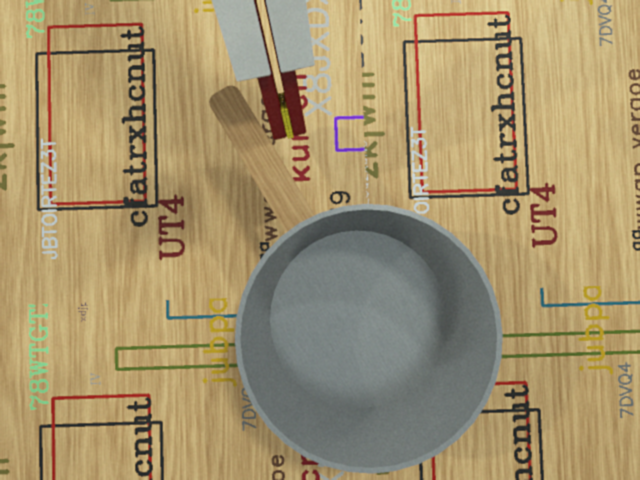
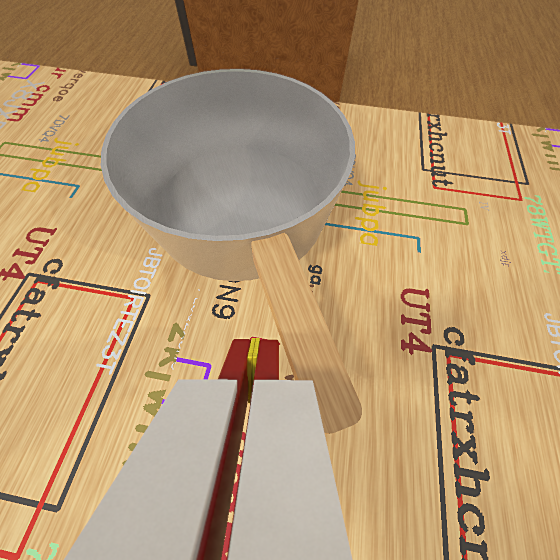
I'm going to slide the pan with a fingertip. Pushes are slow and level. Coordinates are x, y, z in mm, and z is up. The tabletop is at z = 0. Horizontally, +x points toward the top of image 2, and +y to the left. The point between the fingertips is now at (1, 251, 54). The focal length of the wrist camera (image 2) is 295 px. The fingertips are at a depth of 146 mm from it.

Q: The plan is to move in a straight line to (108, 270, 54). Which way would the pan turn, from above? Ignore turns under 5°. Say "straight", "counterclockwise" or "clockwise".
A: straight
